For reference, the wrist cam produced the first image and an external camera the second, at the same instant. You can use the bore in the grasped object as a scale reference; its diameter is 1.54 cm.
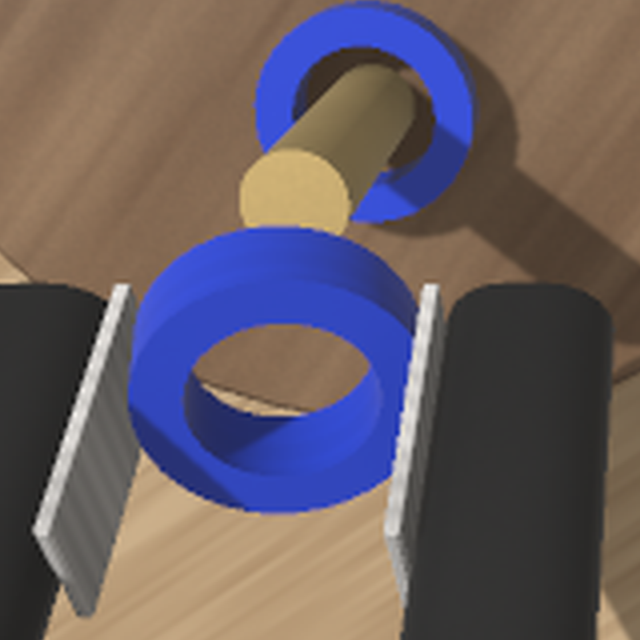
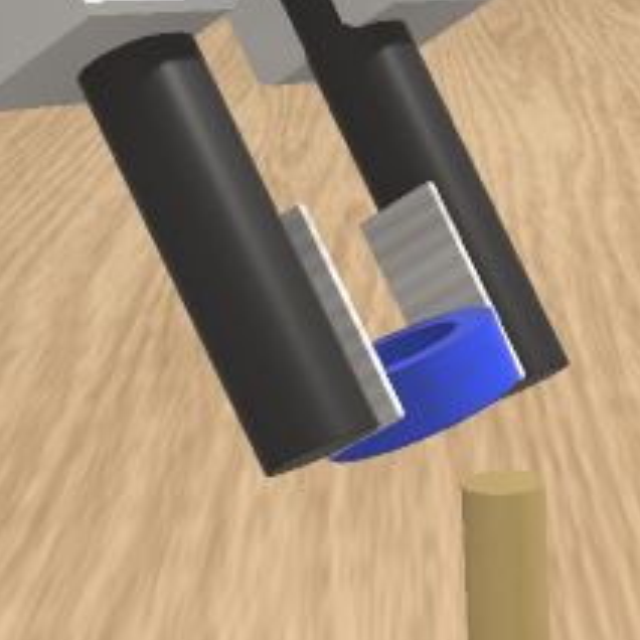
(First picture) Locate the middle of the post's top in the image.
(294, 203)
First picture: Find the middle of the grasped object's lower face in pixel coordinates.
(282, 344)
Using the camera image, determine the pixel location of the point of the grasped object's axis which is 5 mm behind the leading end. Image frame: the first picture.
(283, 379)
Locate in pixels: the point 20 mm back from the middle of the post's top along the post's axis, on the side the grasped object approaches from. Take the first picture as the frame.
(246, 262)
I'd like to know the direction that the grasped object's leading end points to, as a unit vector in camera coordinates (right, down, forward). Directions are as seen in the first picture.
[-0.22, -0.60, 0.77]
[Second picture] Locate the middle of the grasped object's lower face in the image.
(423, 416)
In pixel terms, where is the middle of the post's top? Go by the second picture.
(503, 482)
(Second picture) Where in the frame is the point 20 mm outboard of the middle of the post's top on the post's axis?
(496, 303)
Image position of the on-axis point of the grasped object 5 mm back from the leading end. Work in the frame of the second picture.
(405, 375)
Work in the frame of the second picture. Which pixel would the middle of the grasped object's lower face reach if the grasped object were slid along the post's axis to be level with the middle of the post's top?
(425, 468)
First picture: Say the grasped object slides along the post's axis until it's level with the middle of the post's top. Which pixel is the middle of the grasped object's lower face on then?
(295, 323)
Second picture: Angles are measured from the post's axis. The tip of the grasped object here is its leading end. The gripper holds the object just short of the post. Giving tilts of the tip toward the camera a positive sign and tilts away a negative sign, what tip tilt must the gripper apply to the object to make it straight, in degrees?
-3°
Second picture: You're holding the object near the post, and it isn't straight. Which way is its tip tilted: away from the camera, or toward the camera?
toward
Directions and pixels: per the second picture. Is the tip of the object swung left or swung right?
It's swung right.
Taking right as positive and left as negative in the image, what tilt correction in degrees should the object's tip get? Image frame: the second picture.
-21°
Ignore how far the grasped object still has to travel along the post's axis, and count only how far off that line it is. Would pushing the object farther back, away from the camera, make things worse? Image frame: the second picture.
Yes
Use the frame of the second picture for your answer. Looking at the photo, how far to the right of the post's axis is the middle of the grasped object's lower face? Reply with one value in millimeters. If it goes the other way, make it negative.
-8.5
